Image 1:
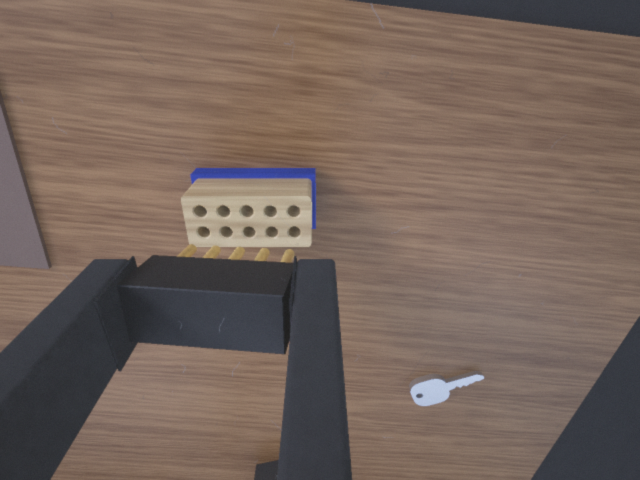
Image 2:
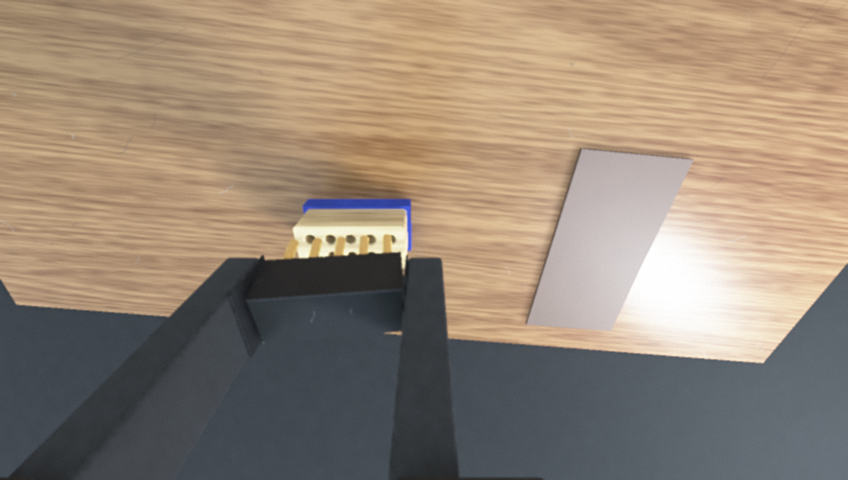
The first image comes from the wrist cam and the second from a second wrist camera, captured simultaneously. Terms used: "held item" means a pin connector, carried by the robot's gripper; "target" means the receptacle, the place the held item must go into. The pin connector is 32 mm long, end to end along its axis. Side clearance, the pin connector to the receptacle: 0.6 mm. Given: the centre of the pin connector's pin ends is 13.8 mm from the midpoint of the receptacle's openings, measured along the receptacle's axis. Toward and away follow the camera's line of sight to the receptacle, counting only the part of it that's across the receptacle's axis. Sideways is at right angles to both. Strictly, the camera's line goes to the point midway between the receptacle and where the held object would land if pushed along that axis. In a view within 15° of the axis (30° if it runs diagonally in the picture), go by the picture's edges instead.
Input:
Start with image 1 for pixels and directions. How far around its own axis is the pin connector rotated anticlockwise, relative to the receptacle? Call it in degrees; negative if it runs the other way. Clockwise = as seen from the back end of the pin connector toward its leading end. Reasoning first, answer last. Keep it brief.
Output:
Across its leading end, its midline runs from [189, 259] to [294, 265]
Matched to the receptacle, that would run from [189, 259] to [294, 265]
So it's rolled about 0°
Answer: 0

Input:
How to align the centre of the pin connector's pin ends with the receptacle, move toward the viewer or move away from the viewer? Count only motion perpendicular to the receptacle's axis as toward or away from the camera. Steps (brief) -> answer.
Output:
Image 1: leading end at [241, 262], receptacle at [248, 222]
Image 2: leading end at [342, 249], receptacle at [351, 248]
Let g be the gap along the axis, d the offset away from image 1's camera, and s the offset to the right in image 1
s ≈ 2.3 mm
In image 1 it looks 12.9 mm out along the axis: 0.47 g + 0.88 d - 0.02 s = 12.9
In image 2 it looks 1.3 mm out along the axis: 0.54 g - 0.84 d + 0.04 s = 1.3
Solving: g = 13.7 mm, d = 7.4 mm
Answer: Toward

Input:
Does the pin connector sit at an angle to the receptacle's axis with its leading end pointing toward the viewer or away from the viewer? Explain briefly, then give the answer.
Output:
If it were straight, the pin connector would be seen about 34° from end-on
It's seen about 32° from end-on
Its back end leans 34 - 32 = 2° toward the viewer, so its leading end points away from the viewer
Answer: Away

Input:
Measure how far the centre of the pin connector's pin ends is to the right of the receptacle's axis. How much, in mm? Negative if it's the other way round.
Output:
2.3

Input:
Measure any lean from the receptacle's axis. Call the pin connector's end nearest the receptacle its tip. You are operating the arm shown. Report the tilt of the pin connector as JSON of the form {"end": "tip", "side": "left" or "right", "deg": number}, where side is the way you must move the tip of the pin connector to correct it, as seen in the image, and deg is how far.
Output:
{"end": "tip", "side": "left", "deg": 8}

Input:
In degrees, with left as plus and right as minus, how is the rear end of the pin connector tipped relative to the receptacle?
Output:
+8°
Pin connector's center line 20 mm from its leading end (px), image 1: [219, 294]
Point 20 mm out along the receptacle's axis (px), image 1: [237, 251]
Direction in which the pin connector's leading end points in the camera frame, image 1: [0.11, -0.38, 0.92]
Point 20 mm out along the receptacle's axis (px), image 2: [339, 276]
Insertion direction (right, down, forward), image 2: [0.00, -0.48, 0.88]
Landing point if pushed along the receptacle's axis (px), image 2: [350, 231]
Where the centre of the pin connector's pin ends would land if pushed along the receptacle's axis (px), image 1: [248, 241]

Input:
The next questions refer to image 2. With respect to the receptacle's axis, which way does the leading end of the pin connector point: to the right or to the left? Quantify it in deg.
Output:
8 deg left

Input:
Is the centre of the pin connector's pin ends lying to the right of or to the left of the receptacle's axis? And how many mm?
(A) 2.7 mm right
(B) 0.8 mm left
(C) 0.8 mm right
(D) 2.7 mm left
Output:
D

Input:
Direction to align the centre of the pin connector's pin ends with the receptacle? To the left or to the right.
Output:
Right
